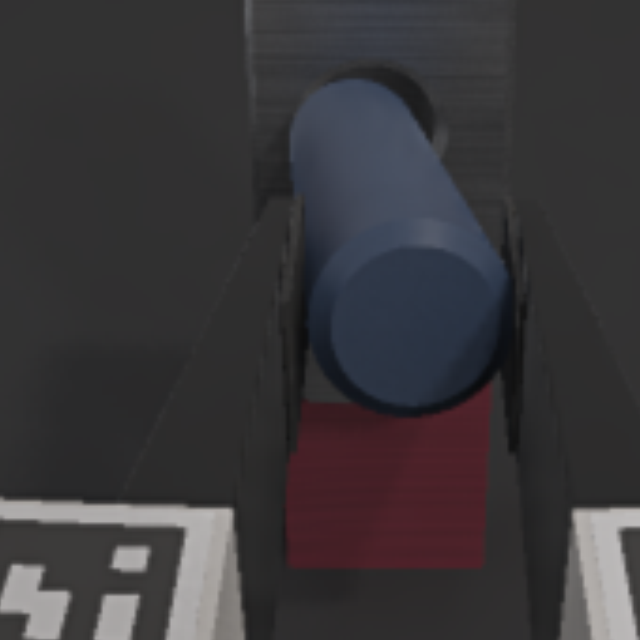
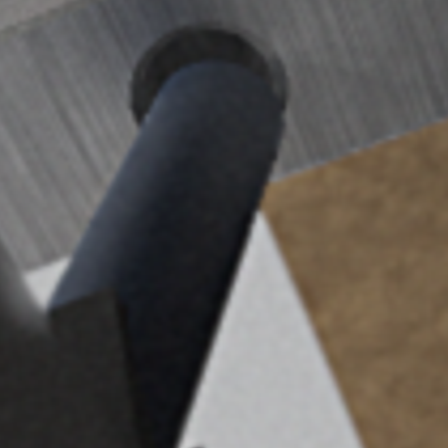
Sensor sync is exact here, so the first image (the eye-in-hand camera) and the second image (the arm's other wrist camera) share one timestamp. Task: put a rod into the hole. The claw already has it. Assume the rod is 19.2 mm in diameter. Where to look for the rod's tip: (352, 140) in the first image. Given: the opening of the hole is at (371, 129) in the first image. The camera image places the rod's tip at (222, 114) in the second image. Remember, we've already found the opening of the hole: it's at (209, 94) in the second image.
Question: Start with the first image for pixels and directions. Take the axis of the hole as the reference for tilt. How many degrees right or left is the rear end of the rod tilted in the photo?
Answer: 4.7° right.
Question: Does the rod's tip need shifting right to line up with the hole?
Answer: Yes
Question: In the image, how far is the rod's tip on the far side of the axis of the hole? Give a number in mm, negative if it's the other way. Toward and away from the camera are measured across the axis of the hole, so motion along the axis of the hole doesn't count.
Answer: 0.9
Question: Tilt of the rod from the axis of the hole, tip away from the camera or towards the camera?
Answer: Away
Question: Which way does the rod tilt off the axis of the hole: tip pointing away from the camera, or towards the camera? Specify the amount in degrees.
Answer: 15.0° away
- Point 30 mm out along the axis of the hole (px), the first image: (366, 226)
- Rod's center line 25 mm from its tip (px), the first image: (364, 176)
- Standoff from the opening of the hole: 2.2 mm
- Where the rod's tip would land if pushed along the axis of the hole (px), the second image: (220, 107)
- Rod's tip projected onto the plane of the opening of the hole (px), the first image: (353, 134)
